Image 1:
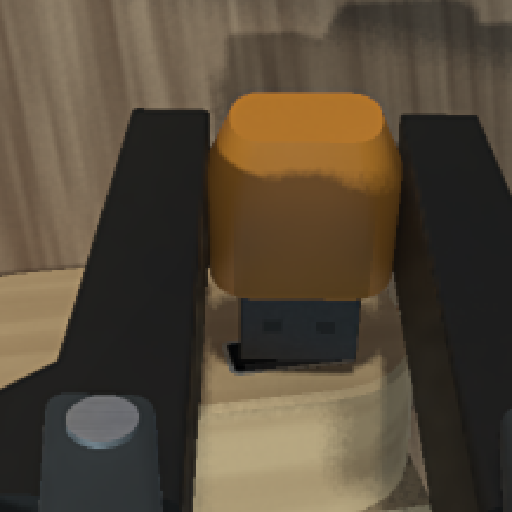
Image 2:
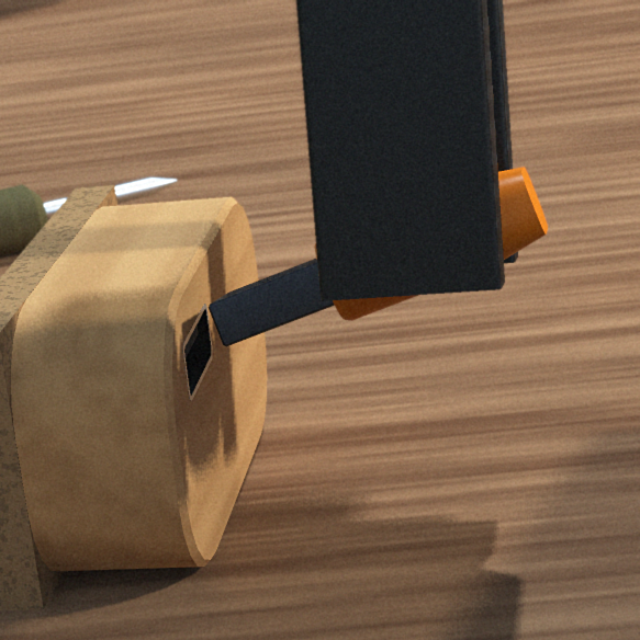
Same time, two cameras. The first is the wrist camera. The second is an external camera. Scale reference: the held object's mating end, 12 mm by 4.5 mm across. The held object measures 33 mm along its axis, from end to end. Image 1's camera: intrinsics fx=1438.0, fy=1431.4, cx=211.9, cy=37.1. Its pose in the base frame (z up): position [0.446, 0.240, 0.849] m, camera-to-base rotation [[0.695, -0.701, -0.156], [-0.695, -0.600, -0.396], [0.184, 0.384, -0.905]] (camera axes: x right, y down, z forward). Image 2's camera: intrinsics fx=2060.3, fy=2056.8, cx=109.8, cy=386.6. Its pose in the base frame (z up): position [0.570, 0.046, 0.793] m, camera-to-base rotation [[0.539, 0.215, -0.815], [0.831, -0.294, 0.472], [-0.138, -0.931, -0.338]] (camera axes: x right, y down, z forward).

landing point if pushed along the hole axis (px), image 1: [296, 370]
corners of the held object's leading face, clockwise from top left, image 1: [240, 326], [354, 327], [356, 362], [239, 360]
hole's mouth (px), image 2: [198, 351]
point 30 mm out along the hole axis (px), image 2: [497, 333]
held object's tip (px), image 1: [297, 344]
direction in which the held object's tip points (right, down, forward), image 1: [0.01, 0.76, 0.64]

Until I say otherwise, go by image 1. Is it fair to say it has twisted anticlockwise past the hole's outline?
No

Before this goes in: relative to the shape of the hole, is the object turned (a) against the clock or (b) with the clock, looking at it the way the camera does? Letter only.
b
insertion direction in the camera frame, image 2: [-0.97, 0.05, 0.25]
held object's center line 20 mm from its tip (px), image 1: [302, 212]
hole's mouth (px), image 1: [288, 352]
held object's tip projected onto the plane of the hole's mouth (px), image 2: [193, 321]

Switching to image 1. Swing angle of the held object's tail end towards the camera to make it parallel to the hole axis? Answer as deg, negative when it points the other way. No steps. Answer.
-17.3

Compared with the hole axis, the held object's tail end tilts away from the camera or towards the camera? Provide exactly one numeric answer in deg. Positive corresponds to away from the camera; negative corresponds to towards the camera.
-17.3

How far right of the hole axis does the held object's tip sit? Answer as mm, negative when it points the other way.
0.9
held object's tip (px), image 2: [225, 319]

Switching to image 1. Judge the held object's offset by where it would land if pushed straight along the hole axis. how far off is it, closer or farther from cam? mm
closer, 3.1 mm
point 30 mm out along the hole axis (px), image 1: [296, 99]
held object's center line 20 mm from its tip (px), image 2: [412, 247]

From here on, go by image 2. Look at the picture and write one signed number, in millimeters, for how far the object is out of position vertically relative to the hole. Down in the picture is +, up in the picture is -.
-3.0 mm
